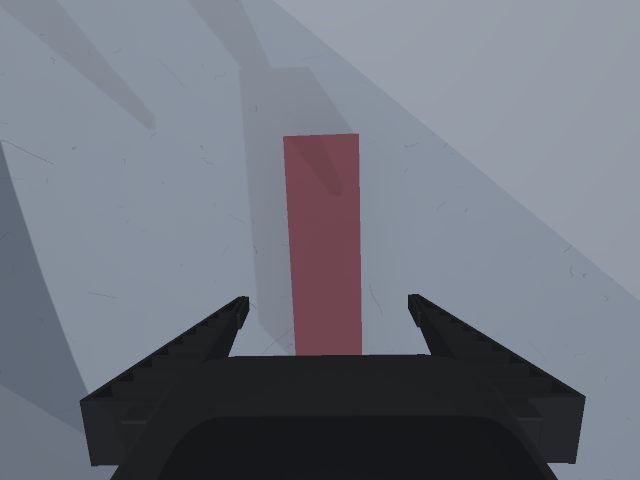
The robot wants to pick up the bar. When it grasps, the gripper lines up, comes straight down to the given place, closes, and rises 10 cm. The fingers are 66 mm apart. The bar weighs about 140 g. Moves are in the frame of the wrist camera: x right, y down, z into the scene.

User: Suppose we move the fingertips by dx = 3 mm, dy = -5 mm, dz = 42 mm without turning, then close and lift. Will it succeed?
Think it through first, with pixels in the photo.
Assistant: Open fingertips: (269, 280) and (396, 278)
Their height above the table: 28 mm
Way in: clear.
The fingers overlap it by 3 mm from their tips.
Width at the pads: 35 mm
Once gripped, the pads press on it head-on.
Weight: about 140 g
Center of mass: (326, 267), 3 mm horizontally from the middle of where it's gripped
The pads can hold that.
Answer: Yes.

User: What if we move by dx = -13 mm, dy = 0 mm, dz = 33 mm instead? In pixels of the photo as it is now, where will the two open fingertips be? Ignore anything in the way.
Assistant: (234, 292) and (367, 291)

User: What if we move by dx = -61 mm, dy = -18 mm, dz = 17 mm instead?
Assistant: (123, 258) and (266, 256)
